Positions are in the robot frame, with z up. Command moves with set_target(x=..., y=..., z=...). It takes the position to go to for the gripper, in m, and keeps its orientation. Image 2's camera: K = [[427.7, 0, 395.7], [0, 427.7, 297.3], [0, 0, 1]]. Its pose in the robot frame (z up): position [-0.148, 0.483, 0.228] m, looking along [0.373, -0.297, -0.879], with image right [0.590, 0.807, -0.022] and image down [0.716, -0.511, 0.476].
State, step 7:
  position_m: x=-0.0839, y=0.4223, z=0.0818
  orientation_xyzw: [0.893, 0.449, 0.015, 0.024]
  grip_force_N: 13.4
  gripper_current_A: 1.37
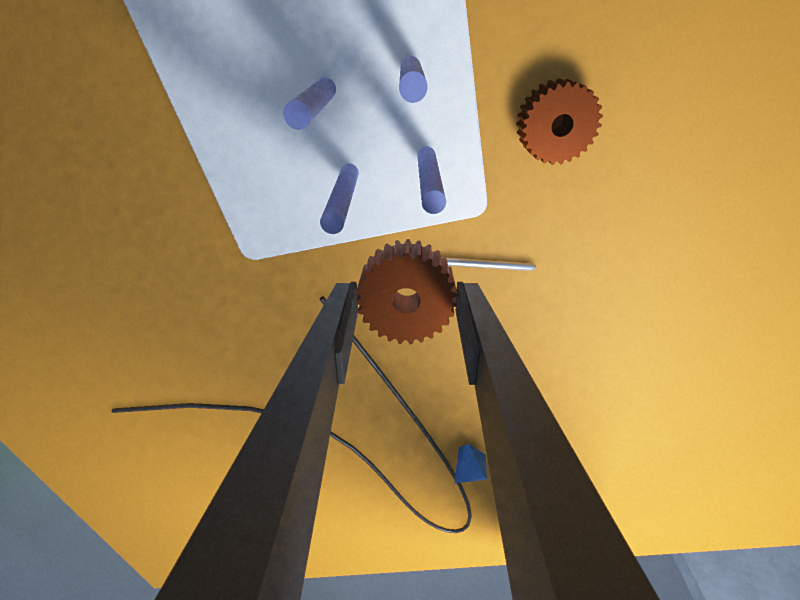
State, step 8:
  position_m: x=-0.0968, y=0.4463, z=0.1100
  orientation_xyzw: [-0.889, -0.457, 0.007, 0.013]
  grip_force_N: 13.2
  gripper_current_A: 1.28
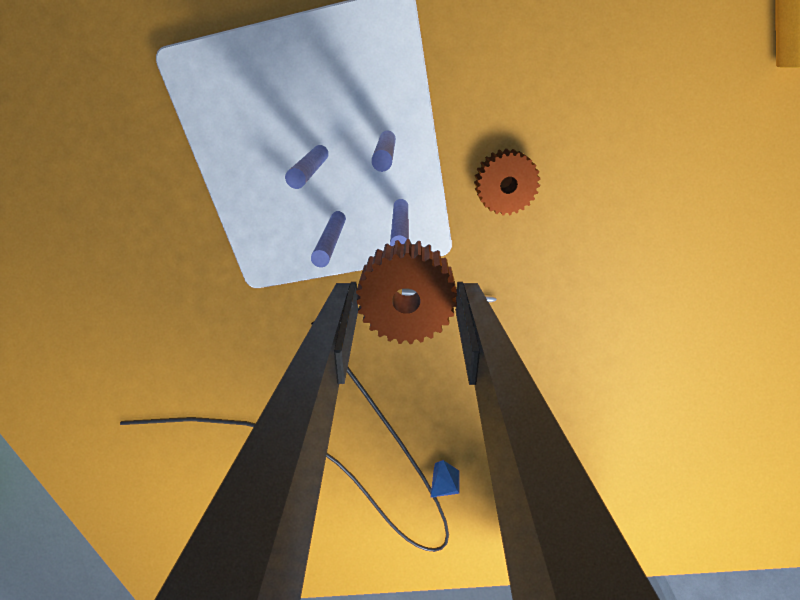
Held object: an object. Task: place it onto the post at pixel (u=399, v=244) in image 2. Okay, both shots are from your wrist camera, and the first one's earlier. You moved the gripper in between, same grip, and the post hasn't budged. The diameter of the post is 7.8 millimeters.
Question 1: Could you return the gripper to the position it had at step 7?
set_target(x=-0.0839, y=0.4223, z=0.0818)
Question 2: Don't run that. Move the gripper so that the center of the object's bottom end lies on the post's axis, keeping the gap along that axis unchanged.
set_target(x=-0.0984, y=0.4436, z=0.1100)
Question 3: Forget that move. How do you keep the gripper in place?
set_target(x=-0.0968, y=0.4463, z=0.1100)
